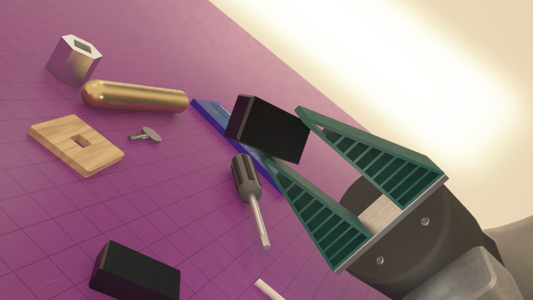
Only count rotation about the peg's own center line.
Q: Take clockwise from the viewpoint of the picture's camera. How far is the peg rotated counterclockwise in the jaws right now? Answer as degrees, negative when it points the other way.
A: 28
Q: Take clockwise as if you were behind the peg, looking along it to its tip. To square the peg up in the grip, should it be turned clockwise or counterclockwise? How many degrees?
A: Counterclockwise, 28°
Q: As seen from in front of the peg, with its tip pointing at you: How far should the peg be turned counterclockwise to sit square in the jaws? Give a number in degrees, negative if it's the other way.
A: -28
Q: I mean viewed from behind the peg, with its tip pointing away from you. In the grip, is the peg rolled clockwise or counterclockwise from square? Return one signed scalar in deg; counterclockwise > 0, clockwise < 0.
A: -28
